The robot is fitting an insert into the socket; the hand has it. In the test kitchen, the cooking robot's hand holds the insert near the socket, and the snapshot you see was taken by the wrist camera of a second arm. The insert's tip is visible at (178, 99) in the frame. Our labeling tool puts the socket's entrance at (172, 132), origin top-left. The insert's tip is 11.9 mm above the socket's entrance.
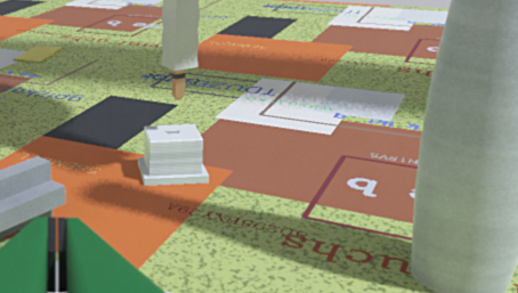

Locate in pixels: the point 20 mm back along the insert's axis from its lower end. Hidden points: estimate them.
(179, 41)
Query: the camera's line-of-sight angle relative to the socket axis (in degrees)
69.6 degrees
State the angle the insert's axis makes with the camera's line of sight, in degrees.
72.1 degrees
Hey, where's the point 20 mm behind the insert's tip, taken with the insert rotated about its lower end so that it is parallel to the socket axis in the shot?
(179, 41)
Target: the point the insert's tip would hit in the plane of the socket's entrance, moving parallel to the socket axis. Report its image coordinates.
(177, 133)
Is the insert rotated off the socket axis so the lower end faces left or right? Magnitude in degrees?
0.0 degrees
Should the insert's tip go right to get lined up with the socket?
No
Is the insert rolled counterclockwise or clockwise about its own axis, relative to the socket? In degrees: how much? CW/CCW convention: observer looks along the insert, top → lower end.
Can't tell exactly from this view: probably between 10.0 degrees clockwise and 31.0 degrees counterclockwise. I'd look again from closer, or from another side.
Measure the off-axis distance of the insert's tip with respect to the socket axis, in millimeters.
1.9 mm
